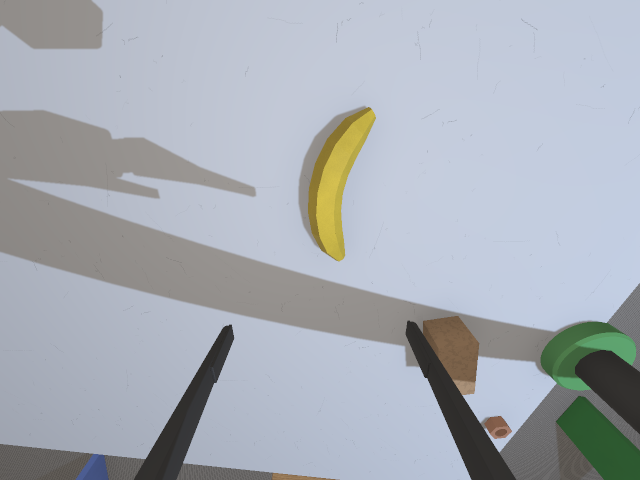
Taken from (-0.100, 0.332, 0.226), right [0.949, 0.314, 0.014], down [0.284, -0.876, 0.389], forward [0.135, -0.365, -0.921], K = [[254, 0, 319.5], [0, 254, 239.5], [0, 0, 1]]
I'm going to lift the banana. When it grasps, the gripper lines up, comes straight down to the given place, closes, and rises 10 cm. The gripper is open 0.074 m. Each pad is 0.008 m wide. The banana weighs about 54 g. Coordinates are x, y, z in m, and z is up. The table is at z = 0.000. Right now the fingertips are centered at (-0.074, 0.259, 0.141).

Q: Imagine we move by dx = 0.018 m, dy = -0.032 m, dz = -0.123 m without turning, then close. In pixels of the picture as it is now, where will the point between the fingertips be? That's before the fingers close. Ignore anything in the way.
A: (325, 264)

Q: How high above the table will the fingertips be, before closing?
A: 0.018 m

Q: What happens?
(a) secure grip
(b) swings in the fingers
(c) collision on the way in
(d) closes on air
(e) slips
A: d
